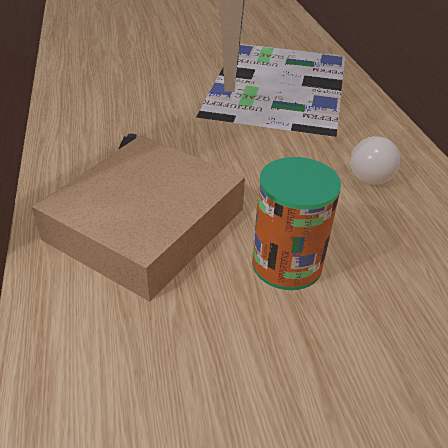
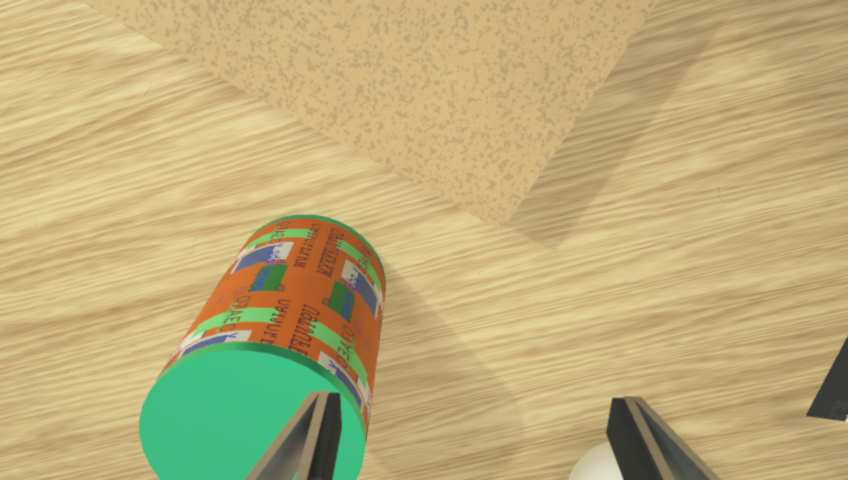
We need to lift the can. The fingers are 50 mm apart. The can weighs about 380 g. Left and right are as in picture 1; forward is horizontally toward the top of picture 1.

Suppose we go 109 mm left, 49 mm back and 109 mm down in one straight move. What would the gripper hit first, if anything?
Nothing
